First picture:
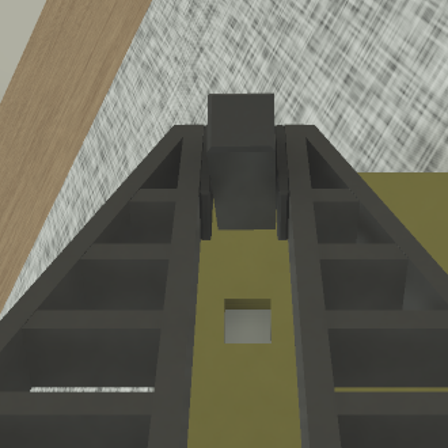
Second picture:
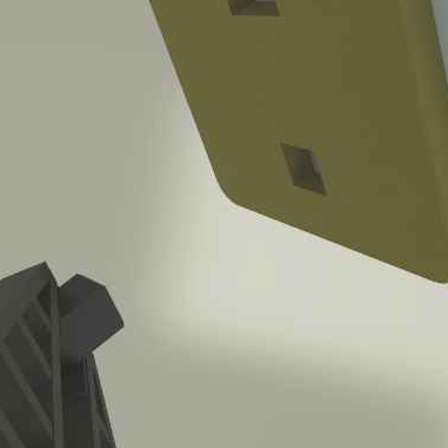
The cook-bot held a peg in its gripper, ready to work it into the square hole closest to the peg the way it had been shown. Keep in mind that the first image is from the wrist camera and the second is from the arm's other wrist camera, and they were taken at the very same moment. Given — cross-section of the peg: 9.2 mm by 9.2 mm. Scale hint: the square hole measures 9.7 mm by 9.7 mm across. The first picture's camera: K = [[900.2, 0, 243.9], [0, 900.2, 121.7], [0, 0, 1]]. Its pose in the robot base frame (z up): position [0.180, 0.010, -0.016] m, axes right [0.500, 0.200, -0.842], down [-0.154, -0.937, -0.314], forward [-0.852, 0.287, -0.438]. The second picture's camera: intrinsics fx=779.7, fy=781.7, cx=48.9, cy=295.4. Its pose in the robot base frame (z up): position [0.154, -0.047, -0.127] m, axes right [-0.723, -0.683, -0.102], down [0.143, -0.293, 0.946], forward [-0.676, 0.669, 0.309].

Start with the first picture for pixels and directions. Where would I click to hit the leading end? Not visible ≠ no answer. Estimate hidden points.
(246, 205)
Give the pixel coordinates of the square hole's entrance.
(247, 320)
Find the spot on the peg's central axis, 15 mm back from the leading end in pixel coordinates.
(243, 164)
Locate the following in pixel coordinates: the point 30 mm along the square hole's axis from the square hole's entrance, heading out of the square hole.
(246, 252)
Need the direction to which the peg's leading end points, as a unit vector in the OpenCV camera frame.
[0.03, 0.49, 0.87]
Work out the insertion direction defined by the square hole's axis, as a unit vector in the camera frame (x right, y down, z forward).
[0.01, 0.58, 0.81]
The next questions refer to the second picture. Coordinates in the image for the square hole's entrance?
(303, 169)
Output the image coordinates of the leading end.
(102, 297)
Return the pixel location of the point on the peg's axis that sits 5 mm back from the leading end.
(81, 314)
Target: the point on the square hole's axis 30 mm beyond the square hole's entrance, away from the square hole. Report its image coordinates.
(173, 254)
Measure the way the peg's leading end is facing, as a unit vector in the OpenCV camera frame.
[0.77, -0.59, 0.24]
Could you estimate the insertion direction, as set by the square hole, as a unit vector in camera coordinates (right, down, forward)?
[0.83, -0.54, 0.15]
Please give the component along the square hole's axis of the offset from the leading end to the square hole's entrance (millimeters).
45.2
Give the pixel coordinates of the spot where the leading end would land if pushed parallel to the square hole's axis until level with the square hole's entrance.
(300, 167)
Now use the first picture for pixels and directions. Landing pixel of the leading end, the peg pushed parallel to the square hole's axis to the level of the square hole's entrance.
(248, 317)
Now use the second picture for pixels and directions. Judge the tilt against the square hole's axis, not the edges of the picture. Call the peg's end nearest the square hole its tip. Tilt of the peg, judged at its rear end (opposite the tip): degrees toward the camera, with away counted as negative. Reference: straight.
5°
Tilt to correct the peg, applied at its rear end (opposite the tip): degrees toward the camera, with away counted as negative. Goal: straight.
-5°
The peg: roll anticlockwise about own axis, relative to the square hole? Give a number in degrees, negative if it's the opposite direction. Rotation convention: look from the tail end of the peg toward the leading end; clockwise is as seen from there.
0
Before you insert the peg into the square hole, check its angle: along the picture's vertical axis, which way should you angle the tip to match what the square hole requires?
Down
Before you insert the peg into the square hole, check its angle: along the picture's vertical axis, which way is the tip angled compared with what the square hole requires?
Up
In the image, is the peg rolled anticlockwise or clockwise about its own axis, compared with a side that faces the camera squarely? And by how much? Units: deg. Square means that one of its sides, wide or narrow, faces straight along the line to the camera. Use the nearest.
32° clockwise
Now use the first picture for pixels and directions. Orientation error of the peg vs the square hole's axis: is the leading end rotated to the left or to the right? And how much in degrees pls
1° right
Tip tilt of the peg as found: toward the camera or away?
As found, the tip is tilted 7° away from the camera.
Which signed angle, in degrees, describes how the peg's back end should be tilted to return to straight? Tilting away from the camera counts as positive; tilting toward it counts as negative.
+7°
